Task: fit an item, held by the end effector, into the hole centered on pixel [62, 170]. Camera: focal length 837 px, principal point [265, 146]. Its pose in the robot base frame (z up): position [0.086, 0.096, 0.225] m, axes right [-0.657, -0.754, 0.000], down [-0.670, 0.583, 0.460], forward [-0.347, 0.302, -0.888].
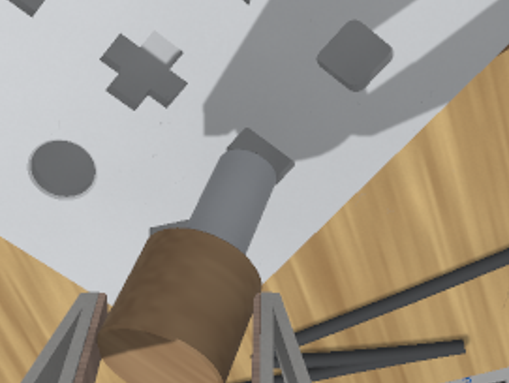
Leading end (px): [249, 166]
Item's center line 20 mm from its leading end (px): [215, 241]
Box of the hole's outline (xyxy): [30, 141, 94, 198]
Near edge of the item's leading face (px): [253, 151]
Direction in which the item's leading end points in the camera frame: [0.31, -0.69, 0.66]
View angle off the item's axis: 50 degrees
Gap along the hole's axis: 14 mm
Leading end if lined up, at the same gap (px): [48, 202]
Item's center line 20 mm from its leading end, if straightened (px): [247, 219]

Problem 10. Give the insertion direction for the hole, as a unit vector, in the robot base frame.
[0.00, 0.00, -1.00]

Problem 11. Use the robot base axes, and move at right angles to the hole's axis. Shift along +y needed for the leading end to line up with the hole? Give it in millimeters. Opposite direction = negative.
+37

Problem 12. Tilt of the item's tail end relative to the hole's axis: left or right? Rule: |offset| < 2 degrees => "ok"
Left

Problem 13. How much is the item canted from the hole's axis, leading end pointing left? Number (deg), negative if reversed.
-12

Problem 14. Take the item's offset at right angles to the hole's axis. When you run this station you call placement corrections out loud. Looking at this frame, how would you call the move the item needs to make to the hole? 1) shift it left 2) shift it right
1

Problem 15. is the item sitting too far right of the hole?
yes

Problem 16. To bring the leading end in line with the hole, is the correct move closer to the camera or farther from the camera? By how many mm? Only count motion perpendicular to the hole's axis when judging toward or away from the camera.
20 mm farther

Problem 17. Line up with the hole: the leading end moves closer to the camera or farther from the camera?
Farther

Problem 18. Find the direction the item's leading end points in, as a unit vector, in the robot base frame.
[0.03, -0.43, -0.90]

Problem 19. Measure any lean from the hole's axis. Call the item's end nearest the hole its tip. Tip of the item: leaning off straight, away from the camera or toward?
Toward

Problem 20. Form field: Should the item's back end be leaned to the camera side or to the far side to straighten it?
The back end should be leaned 23° to the camera side.
